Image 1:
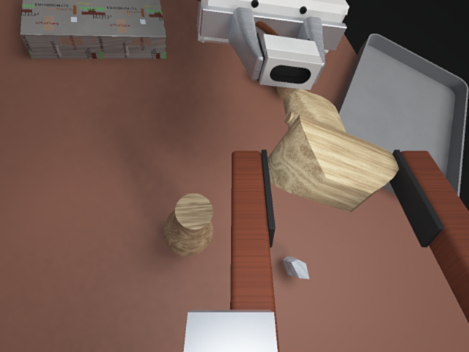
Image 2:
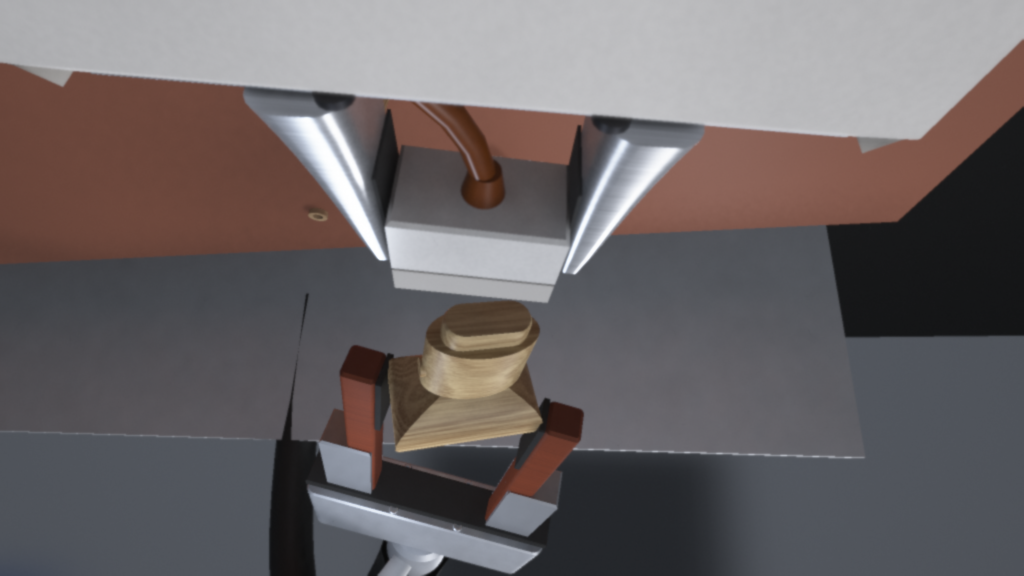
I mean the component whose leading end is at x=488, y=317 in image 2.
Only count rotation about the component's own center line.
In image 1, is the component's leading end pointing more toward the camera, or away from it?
away

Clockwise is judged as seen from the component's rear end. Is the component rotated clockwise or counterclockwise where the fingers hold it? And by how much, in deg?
clockwise, 25°
